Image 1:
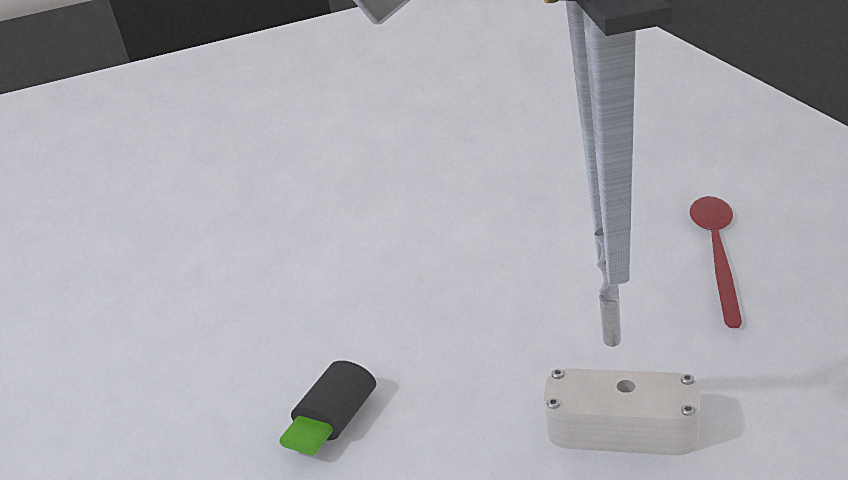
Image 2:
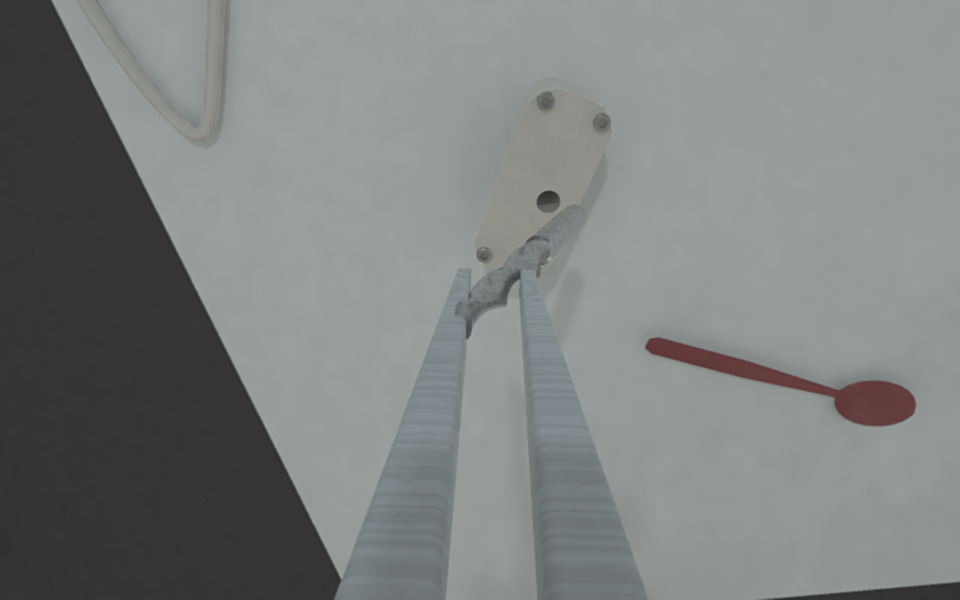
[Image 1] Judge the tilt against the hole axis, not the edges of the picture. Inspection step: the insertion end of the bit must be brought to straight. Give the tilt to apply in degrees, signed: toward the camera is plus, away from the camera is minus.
22°
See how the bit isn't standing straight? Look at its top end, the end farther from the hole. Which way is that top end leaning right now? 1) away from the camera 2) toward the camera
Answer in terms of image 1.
2
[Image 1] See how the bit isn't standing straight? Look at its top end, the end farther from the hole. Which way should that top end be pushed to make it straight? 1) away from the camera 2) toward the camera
1
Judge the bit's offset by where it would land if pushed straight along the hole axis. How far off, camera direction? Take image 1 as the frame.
5.9 mm too far from the camera.
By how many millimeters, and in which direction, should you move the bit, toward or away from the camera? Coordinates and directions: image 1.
5.9 mm toward the camera
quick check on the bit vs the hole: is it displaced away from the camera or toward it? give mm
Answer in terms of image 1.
away from the camera, 5.9 mm
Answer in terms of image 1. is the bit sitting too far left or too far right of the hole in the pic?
too far left
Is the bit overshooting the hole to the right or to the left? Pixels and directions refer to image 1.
left
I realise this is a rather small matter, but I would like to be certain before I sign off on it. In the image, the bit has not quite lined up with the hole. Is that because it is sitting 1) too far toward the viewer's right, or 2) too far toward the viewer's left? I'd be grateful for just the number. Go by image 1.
2
